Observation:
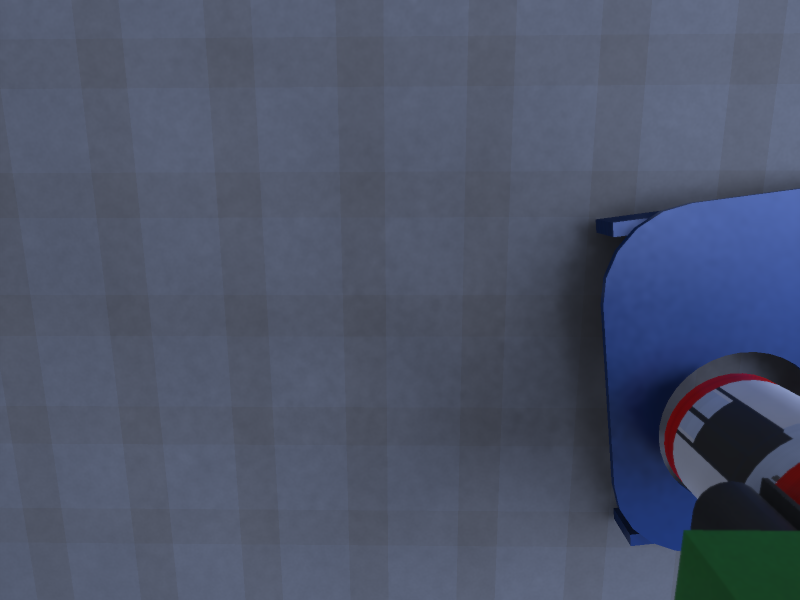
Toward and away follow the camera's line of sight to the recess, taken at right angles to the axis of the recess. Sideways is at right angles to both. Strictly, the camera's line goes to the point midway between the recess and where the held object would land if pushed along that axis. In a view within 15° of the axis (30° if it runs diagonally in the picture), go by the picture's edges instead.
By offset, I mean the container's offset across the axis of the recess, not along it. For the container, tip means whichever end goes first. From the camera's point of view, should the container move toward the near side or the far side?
Toward the far side.
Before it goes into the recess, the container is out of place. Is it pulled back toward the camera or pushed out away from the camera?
Pulled back
